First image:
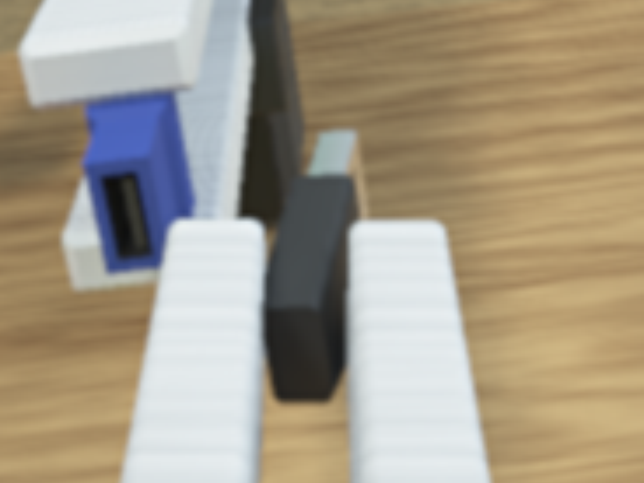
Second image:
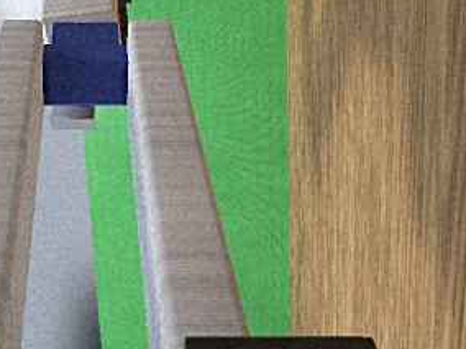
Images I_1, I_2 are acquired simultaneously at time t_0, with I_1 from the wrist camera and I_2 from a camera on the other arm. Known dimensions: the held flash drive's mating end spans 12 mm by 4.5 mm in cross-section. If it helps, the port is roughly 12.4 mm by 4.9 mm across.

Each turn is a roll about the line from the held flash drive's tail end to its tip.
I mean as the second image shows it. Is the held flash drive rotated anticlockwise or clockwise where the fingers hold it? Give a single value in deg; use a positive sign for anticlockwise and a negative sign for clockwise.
-8
